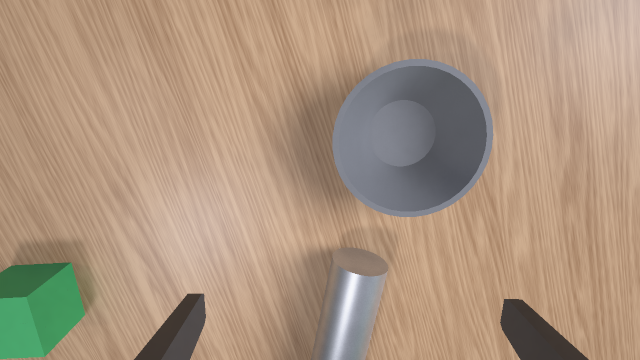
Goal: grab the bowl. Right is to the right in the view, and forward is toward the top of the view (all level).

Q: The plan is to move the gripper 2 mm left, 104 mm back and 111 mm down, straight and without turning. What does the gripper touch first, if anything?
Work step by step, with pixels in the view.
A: Path of the gripper's tip: (353, 308) to (332, 346)
Height above the table: 149 mm to 38 mm
Nothing is in the way.
Answer: Nothing
